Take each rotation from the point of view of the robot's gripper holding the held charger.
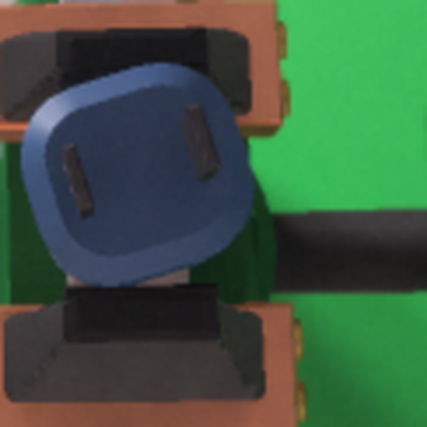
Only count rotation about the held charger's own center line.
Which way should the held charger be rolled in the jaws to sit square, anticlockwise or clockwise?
anticlockwise
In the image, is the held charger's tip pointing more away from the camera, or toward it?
toward
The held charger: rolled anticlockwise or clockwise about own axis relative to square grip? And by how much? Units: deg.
clockwise, 16 degrees
